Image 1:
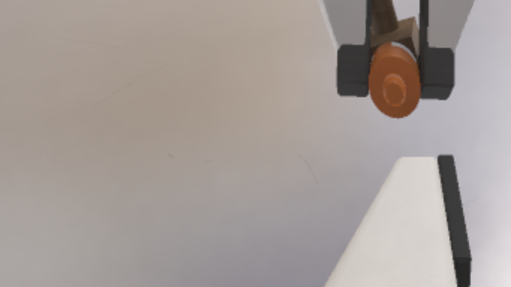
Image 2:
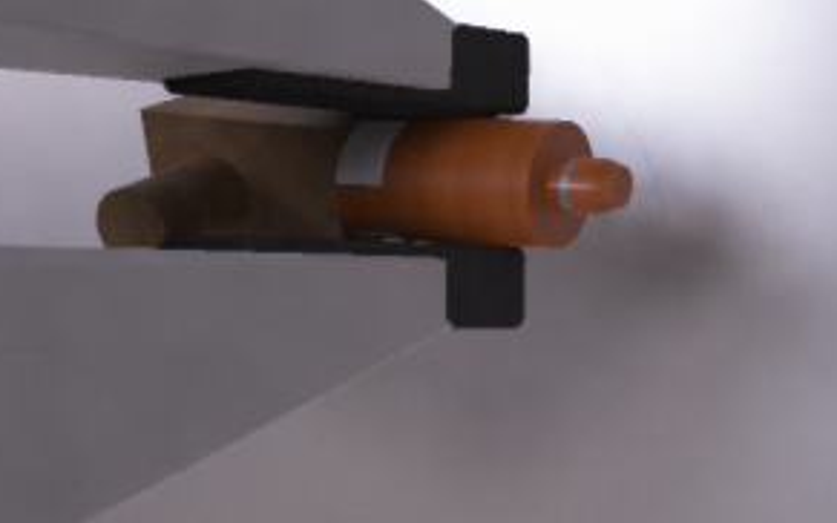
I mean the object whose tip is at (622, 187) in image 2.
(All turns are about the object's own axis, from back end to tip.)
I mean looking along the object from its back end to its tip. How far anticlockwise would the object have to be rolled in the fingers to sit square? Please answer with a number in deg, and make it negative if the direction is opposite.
18
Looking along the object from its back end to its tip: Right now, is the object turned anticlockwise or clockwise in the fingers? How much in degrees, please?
18° clockwise
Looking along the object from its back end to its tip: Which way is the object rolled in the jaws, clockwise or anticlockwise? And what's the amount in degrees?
18° clockwise
